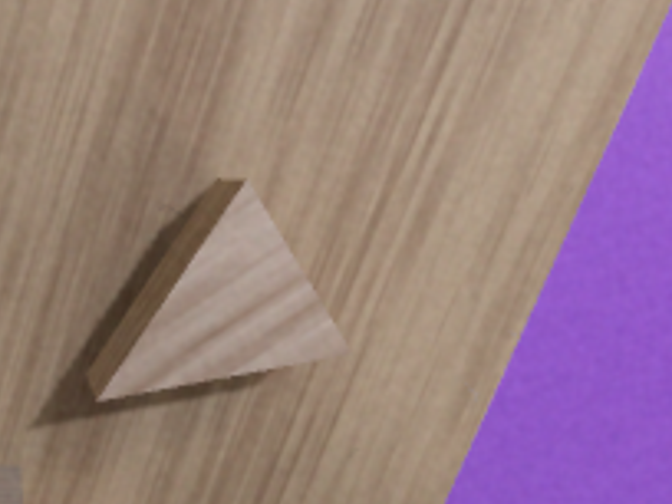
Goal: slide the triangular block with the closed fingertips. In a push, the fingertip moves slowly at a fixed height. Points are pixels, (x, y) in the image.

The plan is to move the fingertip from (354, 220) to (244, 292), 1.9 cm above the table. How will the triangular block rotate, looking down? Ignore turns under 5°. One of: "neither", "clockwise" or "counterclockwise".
neither
